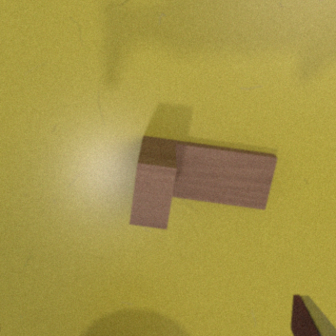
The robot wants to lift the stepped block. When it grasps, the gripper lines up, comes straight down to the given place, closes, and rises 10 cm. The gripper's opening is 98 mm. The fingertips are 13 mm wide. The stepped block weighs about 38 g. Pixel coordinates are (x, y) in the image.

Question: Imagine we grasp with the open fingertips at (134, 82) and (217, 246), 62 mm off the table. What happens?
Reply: The fingers miss it, and close on air.
